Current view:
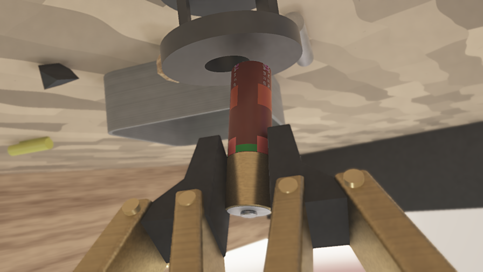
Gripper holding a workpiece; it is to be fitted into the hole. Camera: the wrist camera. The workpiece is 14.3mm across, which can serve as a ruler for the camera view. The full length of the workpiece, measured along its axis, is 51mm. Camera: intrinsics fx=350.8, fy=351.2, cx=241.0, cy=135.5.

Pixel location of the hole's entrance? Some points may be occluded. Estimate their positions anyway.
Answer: [227, 64]

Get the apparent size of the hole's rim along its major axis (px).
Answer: 45

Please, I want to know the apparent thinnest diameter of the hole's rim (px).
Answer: 16

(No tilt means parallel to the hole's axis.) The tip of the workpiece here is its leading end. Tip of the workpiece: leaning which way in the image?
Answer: Right

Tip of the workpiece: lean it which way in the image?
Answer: Left

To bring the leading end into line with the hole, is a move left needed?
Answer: yes

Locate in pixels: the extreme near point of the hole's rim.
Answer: [225, 56]

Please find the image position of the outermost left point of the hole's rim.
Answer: [204, 67]

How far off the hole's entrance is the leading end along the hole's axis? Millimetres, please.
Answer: 4.7 mm

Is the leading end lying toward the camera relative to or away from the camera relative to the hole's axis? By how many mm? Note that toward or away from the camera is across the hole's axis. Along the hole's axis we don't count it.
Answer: 1.6 mm toward

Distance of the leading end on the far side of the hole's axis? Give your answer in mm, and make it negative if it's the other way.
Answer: -1.6

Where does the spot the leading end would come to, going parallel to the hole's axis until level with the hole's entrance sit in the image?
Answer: [249, 59]

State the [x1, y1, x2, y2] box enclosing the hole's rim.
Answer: [204, 55, 249, 72]

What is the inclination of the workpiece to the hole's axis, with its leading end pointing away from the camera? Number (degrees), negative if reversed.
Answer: 18

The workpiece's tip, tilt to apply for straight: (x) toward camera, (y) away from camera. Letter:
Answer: x

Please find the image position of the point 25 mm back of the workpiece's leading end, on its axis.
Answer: [250, 135]

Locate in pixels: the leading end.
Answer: [251, 72]

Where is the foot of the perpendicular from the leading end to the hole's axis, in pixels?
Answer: [228, 76]
